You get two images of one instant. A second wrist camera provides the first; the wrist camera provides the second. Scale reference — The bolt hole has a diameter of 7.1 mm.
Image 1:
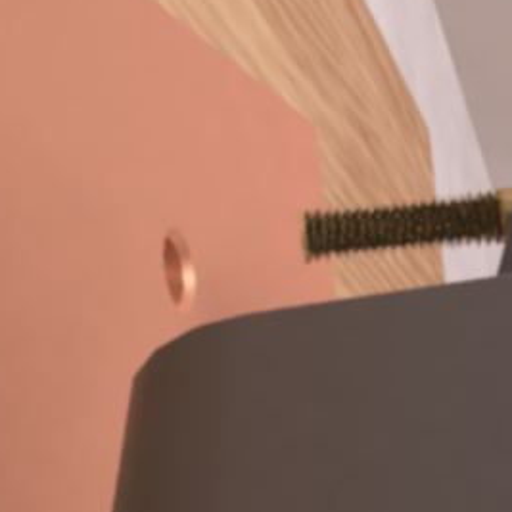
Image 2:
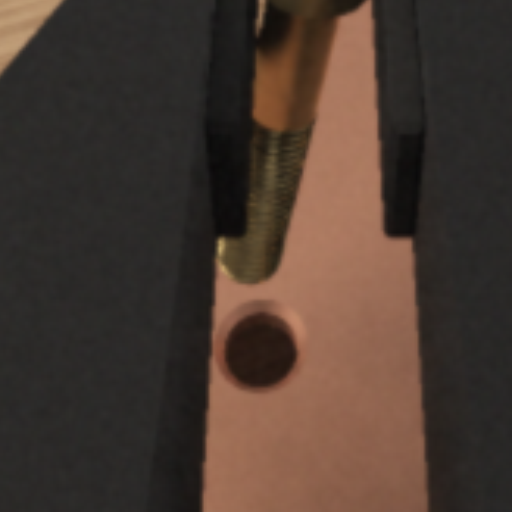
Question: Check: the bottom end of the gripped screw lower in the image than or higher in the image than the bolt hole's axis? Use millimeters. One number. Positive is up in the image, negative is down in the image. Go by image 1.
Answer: 1.5

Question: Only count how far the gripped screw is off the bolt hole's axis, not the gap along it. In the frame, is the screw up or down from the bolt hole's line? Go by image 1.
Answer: It's up from the line in the frame.

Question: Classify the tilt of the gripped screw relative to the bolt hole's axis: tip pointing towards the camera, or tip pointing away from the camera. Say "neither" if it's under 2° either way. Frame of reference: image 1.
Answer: Towards

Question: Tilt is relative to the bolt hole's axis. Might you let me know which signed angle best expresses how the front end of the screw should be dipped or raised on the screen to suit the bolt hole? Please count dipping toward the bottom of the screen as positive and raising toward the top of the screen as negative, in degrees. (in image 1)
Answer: +3°

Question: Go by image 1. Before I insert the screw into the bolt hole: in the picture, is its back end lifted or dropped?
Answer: Dropped

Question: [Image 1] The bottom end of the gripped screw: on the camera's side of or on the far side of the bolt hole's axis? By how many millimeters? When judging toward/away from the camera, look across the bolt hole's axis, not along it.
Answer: Far side, 0.3 mm
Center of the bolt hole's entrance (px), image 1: [179, 270]
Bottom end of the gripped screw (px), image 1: [302, 236]
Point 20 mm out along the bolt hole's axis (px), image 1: [368, 241]
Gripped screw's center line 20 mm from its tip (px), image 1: [498, 216]
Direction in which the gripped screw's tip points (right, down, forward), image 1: [-0.99, 0.10, -0.03]
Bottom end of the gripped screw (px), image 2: [248, 256]
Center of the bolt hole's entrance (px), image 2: [260, 344]
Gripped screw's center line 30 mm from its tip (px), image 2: [301, 15]
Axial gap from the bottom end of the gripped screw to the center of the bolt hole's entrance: 13.2 mm
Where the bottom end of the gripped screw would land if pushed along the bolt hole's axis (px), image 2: [253, 330]
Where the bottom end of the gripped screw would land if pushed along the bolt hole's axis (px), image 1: [178, 255]

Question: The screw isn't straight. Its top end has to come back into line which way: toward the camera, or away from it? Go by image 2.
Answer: toward

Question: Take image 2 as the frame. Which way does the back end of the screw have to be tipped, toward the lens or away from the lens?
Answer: Toward the lens

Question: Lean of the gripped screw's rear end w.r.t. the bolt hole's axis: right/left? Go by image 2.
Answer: Right
